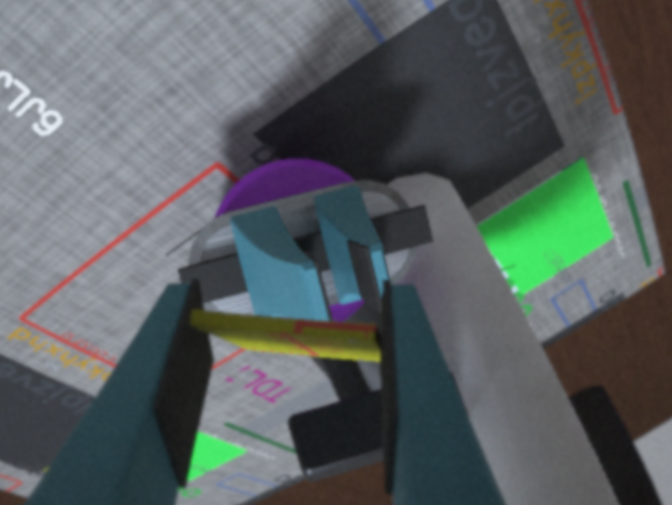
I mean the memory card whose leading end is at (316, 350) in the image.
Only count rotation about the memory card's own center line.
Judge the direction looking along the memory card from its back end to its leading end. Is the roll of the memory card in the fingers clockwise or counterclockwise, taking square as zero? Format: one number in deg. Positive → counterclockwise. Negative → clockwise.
-5
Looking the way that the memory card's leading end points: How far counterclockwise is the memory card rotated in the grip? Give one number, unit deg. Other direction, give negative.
-5
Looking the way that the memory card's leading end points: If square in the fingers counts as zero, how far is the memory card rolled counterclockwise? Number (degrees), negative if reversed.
-5
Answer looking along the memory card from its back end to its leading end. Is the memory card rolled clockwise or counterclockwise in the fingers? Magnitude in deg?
Clockwise, 5°
